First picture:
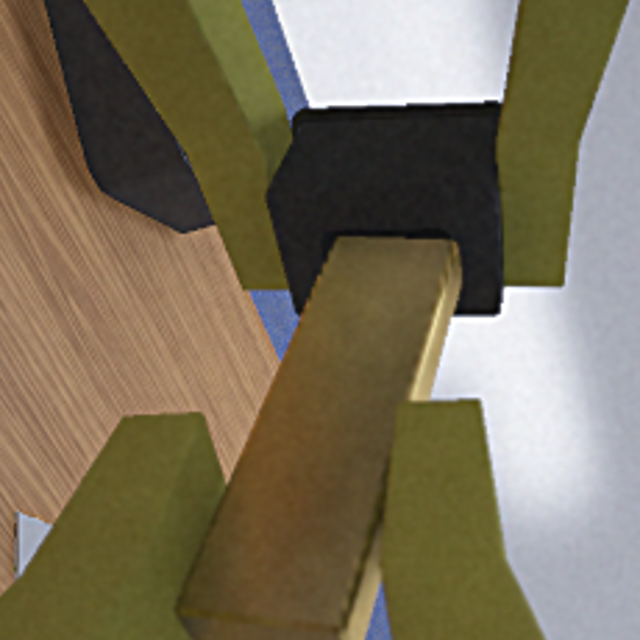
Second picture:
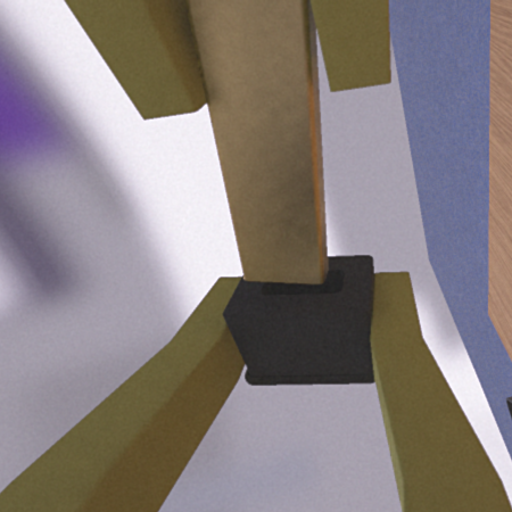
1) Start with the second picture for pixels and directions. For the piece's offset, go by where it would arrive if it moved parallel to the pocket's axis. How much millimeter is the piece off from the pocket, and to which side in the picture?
3.1 mm to the left
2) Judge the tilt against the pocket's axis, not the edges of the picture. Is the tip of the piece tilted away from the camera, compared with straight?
No
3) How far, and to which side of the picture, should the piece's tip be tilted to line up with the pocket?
6.6° to the right
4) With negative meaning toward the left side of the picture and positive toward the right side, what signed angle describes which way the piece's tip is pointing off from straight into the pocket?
-6.6°
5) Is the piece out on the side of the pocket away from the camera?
No
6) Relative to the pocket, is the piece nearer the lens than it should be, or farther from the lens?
Nearer
